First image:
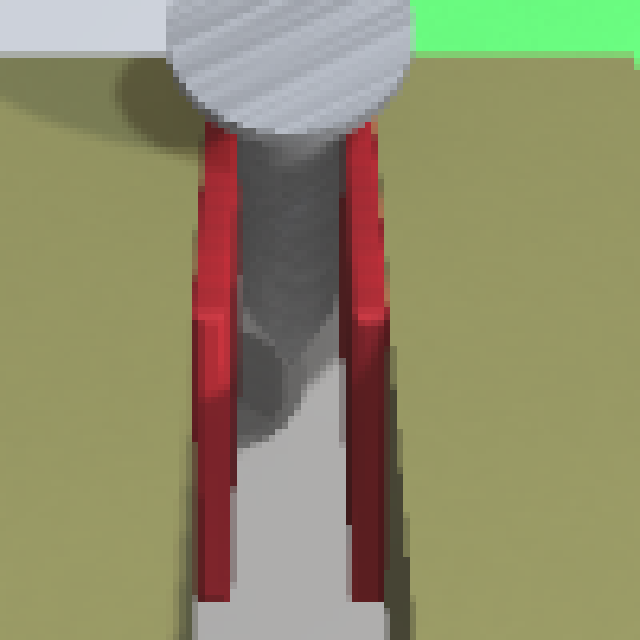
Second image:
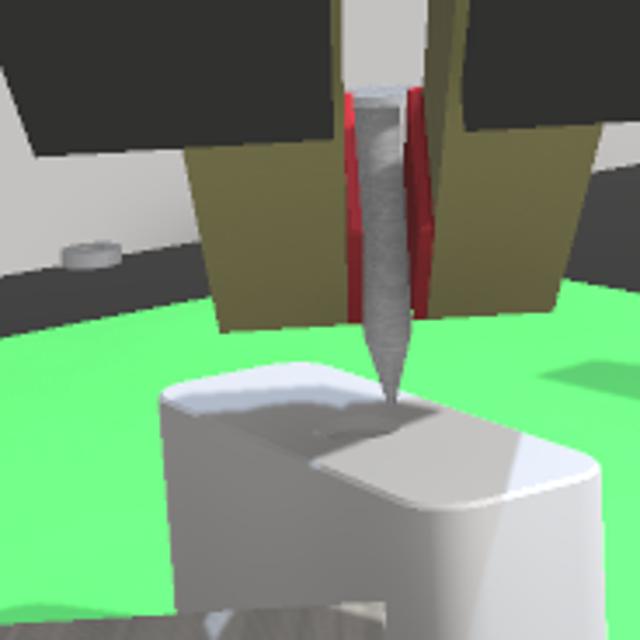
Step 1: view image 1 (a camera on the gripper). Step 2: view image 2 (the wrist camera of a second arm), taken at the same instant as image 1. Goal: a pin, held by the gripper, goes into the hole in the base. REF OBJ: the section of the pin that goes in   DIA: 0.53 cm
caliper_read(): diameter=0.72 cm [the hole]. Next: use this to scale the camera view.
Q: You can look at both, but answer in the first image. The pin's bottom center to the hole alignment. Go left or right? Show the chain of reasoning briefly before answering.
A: Bottom at (290, 357), hole at (225, 374)
Gap along the axis ≈ 2.3 mm
Pushed straight in, it lands at (290, 376)
Its miss has a component of 64.9 px right
Scale that way ≈ 17.07 px/mm
Offset = 64.9 / 17.07 = 3.8 mm
Final answer: Left
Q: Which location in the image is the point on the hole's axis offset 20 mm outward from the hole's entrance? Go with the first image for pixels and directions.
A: (216, 201)
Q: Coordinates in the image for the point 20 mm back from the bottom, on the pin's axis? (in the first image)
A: (289, 180)
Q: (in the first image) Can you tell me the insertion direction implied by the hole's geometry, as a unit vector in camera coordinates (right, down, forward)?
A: [0.03, 0.60, 0.80]
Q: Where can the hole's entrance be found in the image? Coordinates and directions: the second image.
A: (357, 427)
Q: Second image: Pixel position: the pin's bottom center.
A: (391, 404)
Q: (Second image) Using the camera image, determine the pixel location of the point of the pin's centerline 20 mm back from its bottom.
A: (381, 222)
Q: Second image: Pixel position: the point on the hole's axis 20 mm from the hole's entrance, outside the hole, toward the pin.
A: (346, 246)
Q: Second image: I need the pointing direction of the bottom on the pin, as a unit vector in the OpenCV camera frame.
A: [0.05, 0.98, 0.21]
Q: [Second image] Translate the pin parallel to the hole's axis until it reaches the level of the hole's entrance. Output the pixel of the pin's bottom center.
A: (392, 425)
